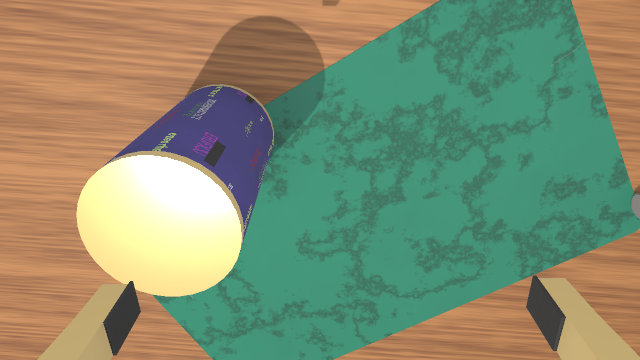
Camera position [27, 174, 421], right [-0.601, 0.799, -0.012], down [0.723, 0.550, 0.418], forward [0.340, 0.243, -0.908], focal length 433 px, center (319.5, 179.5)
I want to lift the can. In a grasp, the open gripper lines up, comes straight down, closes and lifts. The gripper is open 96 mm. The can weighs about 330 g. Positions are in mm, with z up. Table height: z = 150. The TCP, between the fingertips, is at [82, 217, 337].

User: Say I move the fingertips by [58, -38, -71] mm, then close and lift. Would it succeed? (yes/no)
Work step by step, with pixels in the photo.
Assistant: Open fingertips: [58, 228] and [286, 224]
Their height above the table: 116 mm
Way in: clear.
The fingers overlap it by 6 mm from their tips.
Width at the pads: 65 mm
Once gripped, the pads press on it head-on.
Weight: about 330 g
Center of mass: [199, 171], 2 mm horizontally from the middle of where it's gripped
The pads can hold that.
Answer: yes

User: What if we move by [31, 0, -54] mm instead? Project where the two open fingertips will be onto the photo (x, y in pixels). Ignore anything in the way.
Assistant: [155, 254] and [405, 250]

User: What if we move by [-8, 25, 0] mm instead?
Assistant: [241, 323] and [622, 318]

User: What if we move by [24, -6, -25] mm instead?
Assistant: [118, 282] and [423, 277]
